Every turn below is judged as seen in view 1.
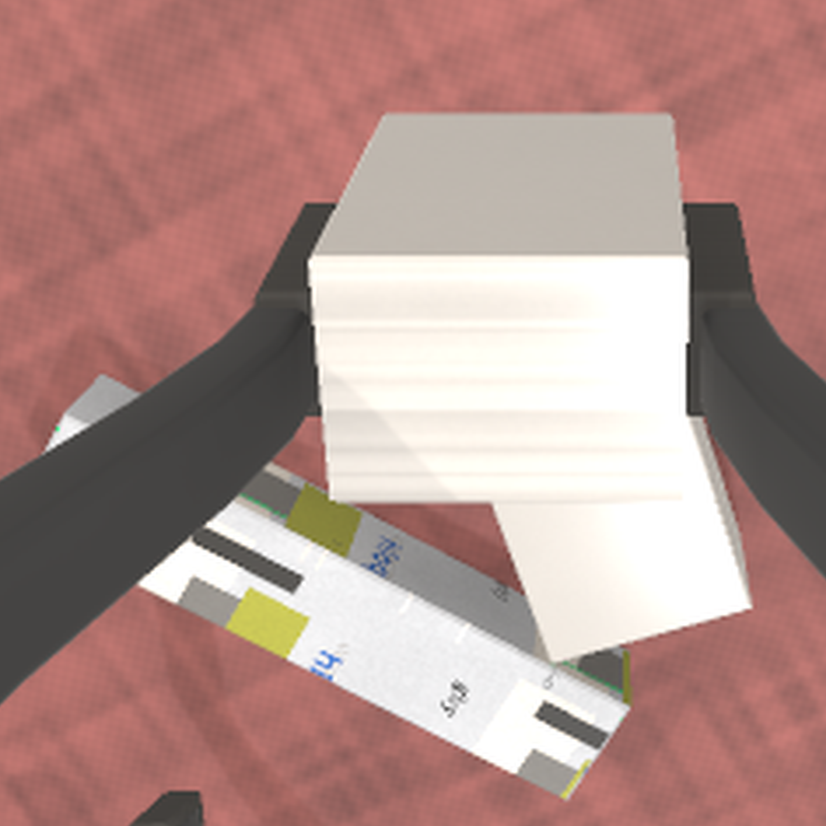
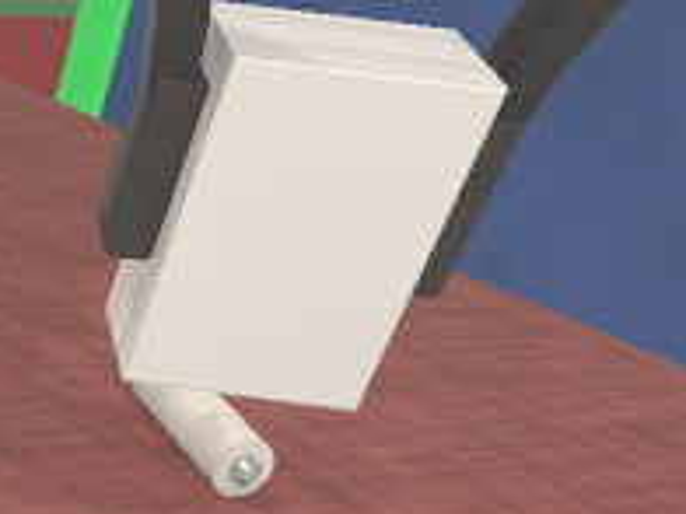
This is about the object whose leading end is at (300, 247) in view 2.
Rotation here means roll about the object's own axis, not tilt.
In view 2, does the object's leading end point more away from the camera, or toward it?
Toward
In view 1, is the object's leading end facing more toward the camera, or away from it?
Away
